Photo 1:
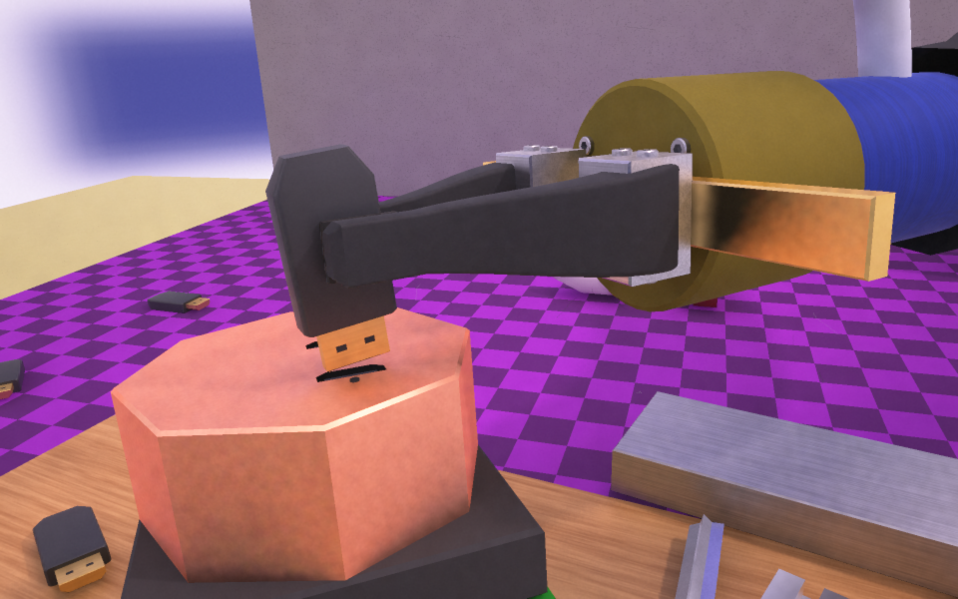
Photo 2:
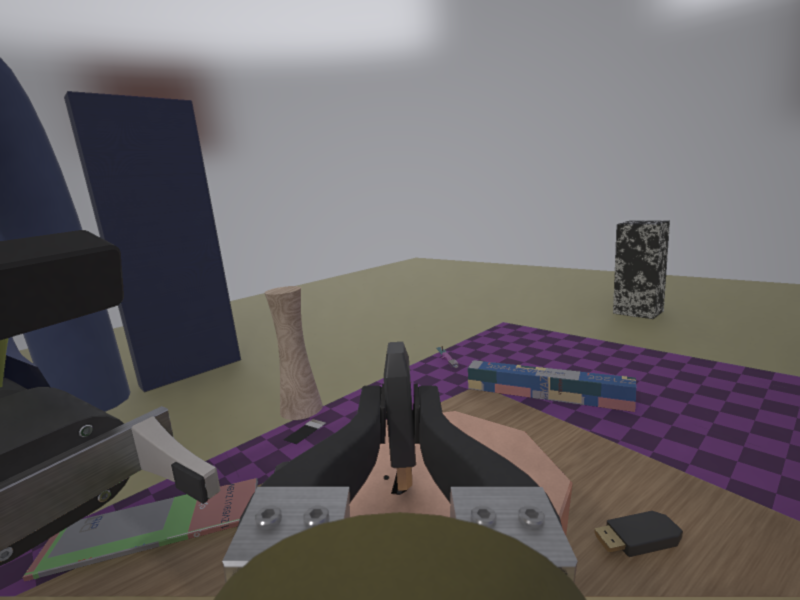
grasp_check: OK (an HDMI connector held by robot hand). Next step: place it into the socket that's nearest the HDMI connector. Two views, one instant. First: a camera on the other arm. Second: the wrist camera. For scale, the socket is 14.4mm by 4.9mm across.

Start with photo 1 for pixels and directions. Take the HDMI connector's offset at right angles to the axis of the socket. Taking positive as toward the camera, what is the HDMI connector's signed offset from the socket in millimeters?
-1.6 mm
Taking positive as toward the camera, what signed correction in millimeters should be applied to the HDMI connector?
+1.6 mm
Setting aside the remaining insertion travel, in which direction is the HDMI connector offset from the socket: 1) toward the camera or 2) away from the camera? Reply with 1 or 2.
2
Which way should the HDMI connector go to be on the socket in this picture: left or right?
left
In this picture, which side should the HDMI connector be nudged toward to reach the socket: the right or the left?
It should be nudged toward the left.
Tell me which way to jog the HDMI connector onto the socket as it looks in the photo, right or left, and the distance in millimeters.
Left, 1.4 millimeters
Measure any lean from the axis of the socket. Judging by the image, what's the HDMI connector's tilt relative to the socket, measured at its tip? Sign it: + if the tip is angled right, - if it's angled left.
4°
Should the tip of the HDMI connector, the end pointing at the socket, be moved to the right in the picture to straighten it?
No
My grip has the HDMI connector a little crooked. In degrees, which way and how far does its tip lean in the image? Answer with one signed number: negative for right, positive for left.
-4°
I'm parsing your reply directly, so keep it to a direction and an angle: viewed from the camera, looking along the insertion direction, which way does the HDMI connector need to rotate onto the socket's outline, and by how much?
clockwise 9°
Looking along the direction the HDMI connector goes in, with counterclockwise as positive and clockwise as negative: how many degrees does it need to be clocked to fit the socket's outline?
-9°
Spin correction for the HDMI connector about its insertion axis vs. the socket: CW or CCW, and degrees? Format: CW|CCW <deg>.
CW 9
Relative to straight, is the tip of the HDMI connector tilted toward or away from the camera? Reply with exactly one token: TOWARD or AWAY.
AWAY
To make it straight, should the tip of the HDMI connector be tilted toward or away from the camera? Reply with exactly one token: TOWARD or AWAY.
TOWARD
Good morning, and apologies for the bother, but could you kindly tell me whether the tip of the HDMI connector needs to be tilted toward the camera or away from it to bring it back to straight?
Toward
